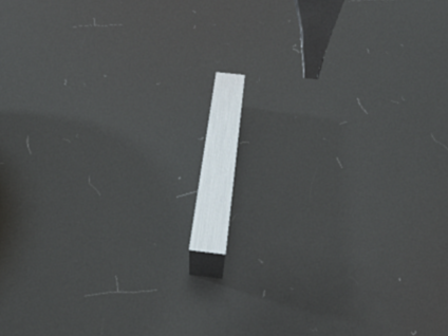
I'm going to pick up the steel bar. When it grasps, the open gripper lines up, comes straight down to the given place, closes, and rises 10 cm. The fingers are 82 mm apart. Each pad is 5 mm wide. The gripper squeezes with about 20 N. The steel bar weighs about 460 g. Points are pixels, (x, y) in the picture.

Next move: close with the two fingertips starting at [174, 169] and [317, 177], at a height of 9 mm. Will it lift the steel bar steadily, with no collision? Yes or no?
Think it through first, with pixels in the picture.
Way in: clear.
The fingers overlap it by 18 mm from their tips.
Width at the pads: 17 mm
Once gripped, the pads press on it head-on.
Weight: about 460 g
Center of mass: [219, 166], 1 mm horizontally from the middle of where it's gripped
The pads can hold that.
Answer: Yes
